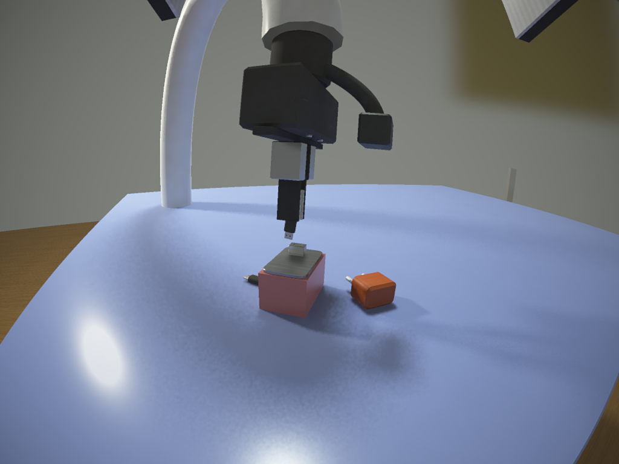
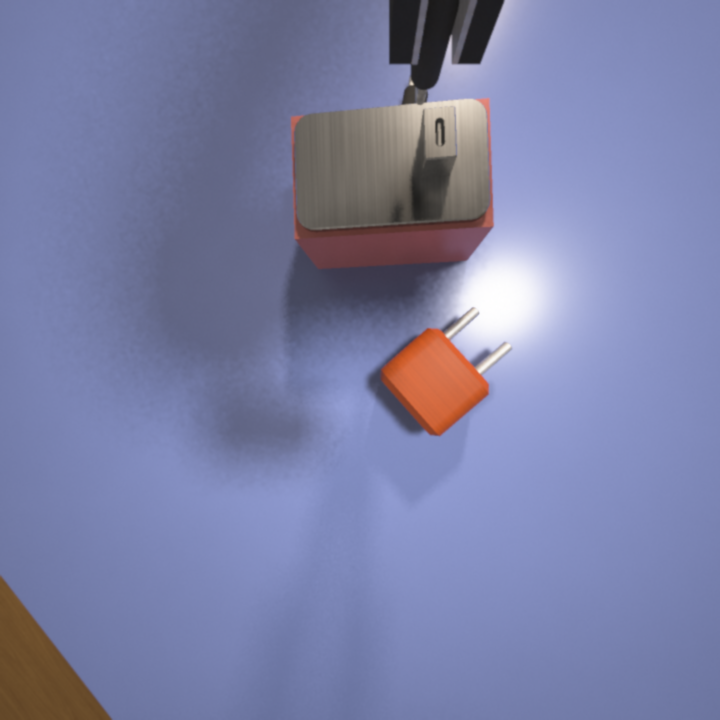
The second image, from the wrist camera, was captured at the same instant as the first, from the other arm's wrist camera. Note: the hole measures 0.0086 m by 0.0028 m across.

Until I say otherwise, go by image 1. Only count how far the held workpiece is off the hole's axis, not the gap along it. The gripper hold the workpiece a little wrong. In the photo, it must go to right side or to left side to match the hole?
Right side
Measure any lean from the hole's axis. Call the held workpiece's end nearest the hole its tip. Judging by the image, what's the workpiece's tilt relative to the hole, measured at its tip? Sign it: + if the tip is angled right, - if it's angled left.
-7.5°
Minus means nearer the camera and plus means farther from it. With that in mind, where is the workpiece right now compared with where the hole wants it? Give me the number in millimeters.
-4 mm
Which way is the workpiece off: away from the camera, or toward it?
toward
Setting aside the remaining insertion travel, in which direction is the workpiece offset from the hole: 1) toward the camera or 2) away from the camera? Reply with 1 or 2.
1
